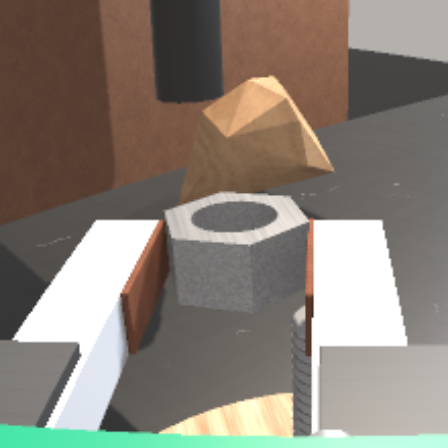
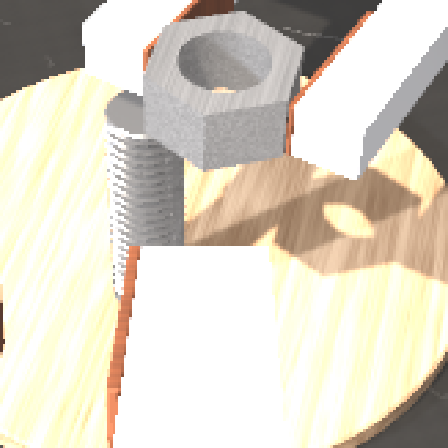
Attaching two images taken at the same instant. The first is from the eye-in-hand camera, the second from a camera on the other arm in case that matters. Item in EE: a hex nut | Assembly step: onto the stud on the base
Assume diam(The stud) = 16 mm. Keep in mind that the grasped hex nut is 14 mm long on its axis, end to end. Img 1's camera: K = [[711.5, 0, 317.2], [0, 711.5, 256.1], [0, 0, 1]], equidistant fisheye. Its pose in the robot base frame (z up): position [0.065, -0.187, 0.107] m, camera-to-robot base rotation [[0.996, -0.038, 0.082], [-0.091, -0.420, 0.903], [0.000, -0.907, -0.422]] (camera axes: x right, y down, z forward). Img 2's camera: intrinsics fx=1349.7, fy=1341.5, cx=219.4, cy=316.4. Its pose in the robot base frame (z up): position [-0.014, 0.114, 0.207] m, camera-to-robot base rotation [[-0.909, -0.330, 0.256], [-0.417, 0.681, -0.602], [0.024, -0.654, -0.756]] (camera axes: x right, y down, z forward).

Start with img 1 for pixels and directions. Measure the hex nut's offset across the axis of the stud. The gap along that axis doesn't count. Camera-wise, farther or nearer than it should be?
Farther

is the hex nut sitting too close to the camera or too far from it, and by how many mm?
too far from the camera, 3.1 mm

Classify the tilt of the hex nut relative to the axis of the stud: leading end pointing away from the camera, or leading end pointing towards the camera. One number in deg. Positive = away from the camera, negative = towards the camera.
-1
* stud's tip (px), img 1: x=329, y=318
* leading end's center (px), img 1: x=238, y=279
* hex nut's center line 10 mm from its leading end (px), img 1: x=235, y=233
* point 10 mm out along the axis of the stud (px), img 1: x=330, y=273
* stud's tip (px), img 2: x=144, y=110
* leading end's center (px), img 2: x=222, y=119
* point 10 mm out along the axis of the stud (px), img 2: x=143, y=69
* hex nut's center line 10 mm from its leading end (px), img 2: x=224, y=76
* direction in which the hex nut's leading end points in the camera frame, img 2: [-0.03, 0.64, 0.77]
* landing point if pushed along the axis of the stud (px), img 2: x=221, y=149
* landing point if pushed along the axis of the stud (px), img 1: x=240, y=312

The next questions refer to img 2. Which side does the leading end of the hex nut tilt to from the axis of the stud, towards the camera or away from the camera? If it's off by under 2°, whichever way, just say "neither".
neither
